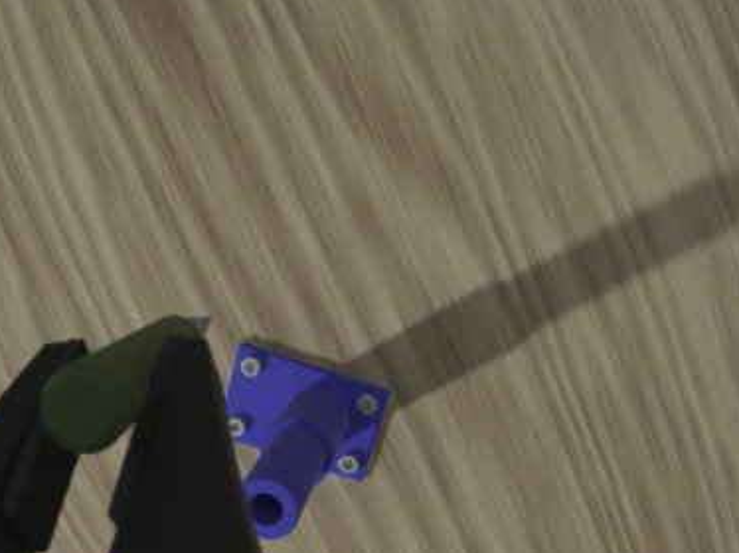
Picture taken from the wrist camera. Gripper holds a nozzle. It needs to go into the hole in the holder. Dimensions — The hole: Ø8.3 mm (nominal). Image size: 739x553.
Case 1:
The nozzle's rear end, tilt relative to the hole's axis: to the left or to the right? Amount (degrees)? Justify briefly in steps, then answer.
Leading end at (207, 320)
50 mm back along its center line: (149, 361)
If it were straight, that would be at (74, 413)
The difference has a component of 76.5 px to the right
At about 7.78 px/mm, that's 76.5 / 7.78 = 9.8 mm
Its rear end leans asin(9.8 / 50) = 11° that way, so its leading end points to the left
=> Right, 11°
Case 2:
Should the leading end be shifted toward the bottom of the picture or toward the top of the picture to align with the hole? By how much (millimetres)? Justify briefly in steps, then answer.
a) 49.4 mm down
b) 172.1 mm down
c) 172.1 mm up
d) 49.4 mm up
Leading end at (207, 320), hole at (265, 509)
Gap along the axis ≈ 29.1 mm
Pushed straight in, it lands at (252, 290)
Its miss has a component of 221.2 px toward the top of the picture
Scale that way ≈ 4.48 px/mm
Offset = 221.2 / 4.48 = 49.4 mm
=> a
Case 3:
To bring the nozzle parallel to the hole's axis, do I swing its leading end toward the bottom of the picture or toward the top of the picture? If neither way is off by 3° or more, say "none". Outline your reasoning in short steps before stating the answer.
Leading end at (207, 320)
50 mm back along its center line: (149, 361)
If it were straight, that would be at (74, 413)
The difference has a component of 48.6 px toward the top of the picture
At about 8.62 px/mm, that's 48.6 / 8.62 = 5.6 mm
Its rear end leans asin(5.6 / 50) = 6° that way, so its leading end points toward the bottom of the picture
=> Up
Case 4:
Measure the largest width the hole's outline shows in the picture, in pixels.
36 px
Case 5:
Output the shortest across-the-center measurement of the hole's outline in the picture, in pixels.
31 px
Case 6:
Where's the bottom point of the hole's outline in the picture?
(267, 526)
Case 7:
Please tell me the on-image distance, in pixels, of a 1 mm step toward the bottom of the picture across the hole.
4.0
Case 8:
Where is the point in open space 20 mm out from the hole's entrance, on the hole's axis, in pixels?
(242, 552)
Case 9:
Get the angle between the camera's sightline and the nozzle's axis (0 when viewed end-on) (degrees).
9°
